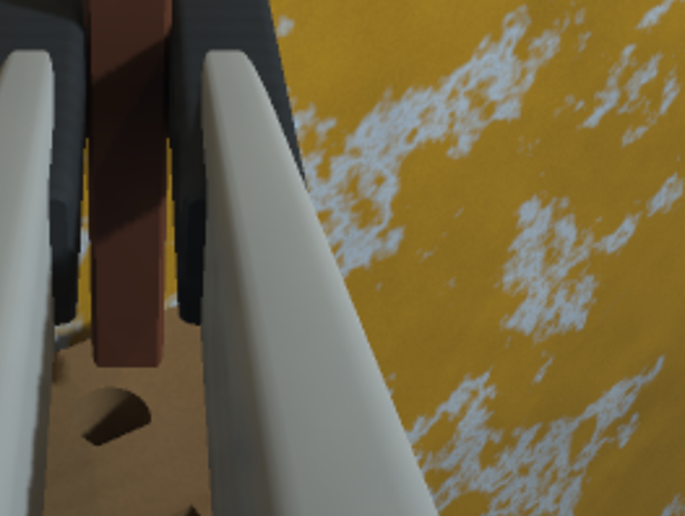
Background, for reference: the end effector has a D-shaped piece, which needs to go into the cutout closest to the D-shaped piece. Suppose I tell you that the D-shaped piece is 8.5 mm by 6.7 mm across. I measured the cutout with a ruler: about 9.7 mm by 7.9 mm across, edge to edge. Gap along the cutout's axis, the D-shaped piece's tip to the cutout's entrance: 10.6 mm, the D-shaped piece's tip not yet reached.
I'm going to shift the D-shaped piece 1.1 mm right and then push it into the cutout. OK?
Not yet. That move goes the wrong way. Tilt the D-shaped piece's rear end 4 deg right and 5 deg to the far side, pivoting on its leading end. Roll it 32 deg counterclockwise, as seen from its rear end. Move the D-shaped piece 1.1 mm left. Then slide it straight in.
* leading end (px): (127, 351)
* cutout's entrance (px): (112, 417)
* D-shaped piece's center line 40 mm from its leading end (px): (127, 79)
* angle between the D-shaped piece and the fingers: 90 deg
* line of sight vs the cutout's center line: 43 deg
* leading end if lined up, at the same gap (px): (118, 353)
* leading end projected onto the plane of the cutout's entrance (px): (121, 415)
